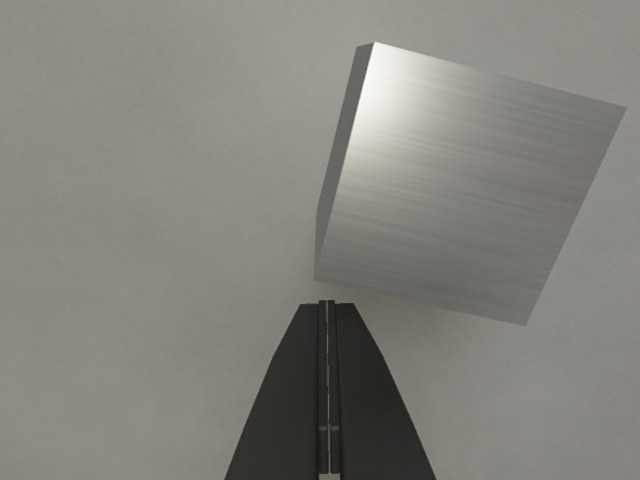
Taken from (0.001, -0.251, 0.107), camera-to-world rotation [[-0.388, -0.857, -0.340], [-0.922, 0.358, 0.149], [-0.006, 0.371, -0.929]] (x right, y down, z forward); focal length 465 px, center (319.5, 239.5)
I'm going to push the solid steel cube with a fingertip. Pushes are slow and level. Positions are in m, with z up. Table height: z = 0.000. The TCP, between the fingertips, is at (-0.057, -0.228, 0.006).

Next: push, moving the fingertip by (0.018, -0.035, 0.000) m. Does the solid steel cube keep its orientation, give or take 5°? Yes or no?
No

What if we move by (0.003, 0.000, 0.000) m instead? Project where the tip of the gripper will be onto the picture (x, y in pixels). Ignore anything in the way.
(322, 311)

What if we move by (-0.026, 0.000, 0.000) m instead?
(362, 398)

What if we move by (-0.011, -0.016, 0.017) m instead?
(414, 379)

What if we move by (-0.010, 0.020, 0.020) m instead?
(264, 436)
